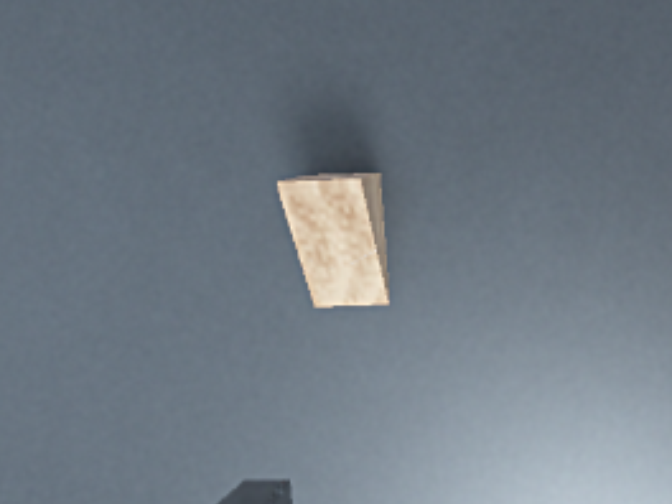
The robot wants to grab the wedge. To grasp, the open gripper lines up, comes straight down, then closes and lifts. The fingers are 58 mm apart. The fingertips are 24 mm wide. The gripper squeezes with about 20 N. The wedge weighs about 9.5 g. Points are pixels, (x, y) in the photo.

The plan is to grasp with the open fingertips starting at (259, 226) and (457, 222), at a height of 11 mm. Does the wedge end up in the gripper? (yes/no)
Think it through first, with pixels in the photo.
Way in: clear.
The fingers overlap it by 21 mm from their tips.
Width at the pads: 22 mm
Once gripped, the pads press on it head-on.
Weight: about 9.5 g
Center of mass: (339, 225), 1 mm horizontally from the middle of where it's gripped
The pads can hold that.
Answer: yes
